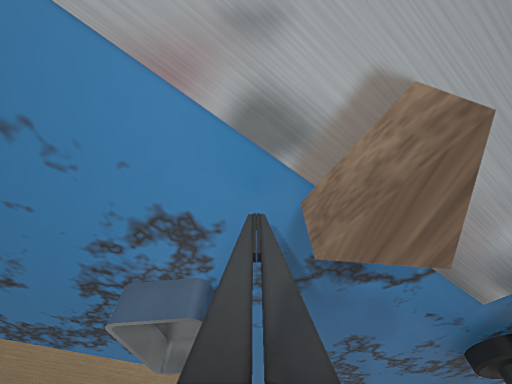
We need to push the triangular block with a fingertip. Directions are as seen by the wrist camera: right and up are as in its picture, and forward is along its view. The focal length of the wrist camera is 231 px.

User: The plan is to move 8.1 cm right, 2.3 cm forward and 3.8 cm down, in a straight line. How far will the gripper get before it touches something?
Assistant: All the way

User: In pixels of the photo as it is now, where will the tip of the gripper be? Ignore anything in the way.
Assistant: [369, 268]

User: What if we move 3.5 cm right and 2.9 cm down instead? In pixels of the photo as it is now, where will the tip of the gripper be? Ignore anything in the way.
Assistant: [313, 266]

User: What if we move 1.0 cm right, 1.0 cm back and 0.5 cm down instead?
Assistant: [274, 228]

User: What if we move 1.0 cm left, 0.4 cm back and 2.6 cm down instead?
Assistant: [239, 263]
